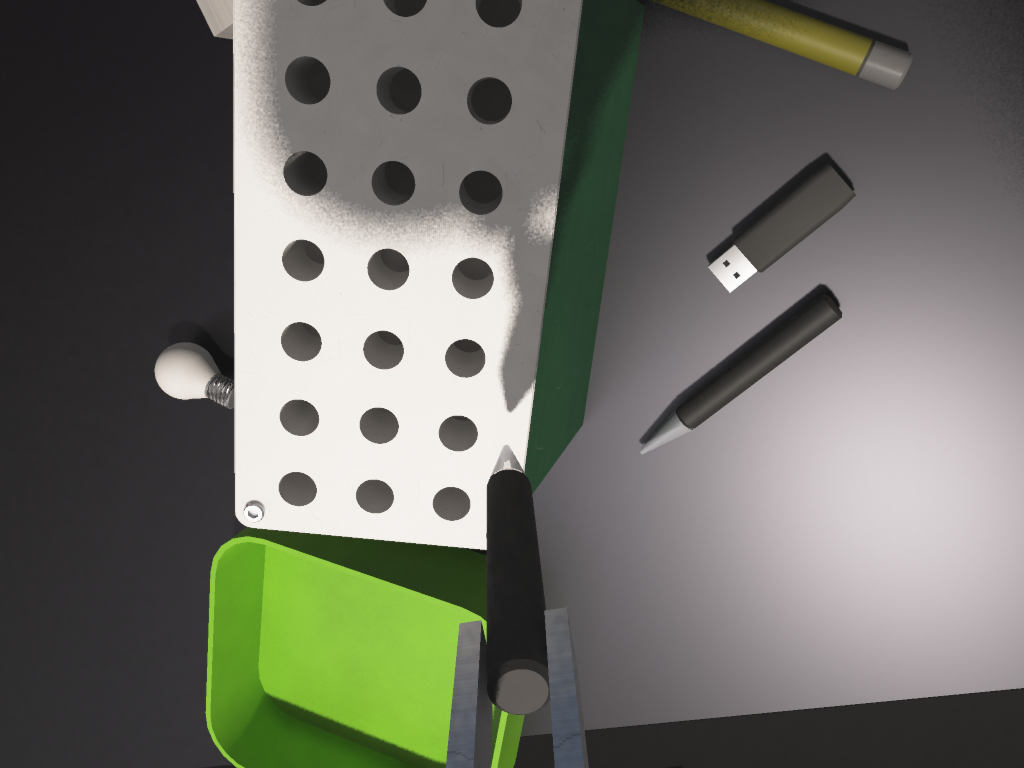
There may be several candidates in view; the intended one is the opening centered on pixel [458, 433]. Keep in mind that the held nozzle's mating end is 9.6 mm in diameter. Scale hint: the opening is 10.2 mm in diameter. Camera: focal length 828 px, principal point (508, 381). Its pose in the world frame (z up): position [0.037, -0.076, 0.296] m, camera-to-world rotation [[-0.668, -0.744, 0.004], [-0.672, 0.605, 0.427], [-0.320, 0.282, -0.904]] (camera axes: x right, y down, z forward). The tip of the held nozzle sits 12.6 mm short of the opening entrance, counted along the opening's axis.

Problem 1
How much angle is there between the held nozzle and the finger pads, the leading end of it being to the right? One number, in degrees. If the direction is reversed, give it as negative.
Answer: -1.7

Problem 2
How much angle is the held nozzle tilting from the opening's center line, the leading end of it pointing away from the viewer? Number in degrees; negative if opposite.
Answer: 0.4

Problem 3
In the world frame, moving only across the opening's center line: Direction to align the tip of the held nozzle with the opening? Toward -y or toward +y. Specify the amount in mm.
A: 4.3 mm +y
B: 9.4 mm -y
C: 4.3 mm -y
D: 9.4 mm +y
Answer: D

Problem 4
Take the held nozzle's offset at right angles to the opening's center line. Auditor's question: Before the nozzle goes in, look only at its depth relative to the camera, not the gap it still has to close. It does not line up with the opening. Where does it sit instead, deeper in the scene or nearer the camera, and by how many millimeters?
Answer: Nearer the camera, 2.5 mm

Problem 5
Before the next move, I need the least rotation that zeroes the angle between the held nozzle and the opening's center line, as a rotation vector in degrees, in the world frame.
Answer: [-1, 1, 0]

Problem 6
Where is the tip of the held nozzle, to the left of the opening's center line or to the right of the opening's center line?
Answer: Right

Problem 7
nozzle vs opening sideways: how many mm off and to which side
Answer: 12.3 mm, right

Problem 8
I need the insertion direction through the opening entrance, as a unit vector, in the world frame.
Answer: [0.25, 0.20, -0.95]

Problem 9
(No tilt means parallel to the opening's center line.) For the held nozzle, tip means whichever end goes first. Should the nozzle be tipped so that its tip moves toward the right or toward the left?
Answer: Its tip should move toward the right.

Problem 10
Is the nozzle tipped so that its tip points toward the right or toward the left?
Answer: Its tip points toward the left.
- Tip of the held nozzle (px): (506, 448)
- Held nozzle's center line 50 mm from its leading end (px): (513, 557)
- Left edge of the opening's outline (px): (438, 432)
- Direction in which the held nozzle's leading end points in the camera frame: [-0.03, -0.33, 0.94]
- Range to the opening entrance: 21.4 cm
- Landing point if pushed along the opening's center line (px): (506, 428)
